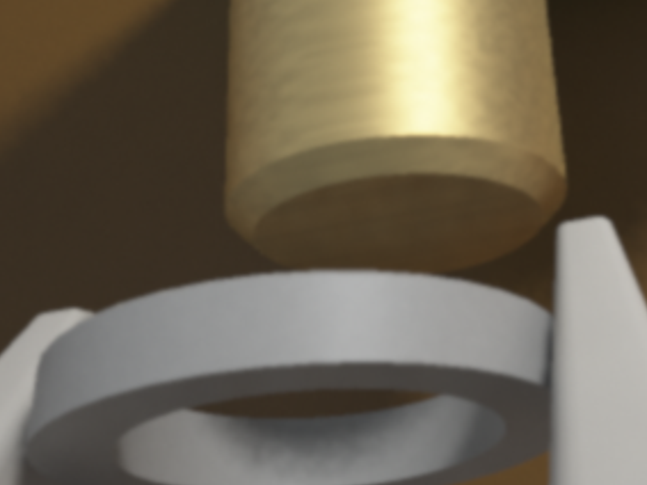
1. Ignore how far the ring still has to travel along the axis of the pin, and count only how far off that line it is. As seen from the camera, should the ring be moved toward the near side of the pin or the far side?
near

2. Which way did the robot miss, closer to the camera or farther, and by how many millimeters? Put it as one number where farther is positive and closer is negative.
+1.2 mm

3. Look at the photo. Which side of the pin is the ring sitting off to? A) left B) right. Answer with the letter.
A

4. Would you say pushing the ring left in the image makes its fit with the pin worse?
Yes

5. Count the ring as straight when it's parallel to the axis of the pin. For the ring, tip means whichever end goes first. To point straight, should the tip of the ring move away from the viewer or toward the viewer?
toward

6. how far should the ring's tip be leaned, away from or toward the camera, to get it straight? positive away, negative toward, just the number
-3°
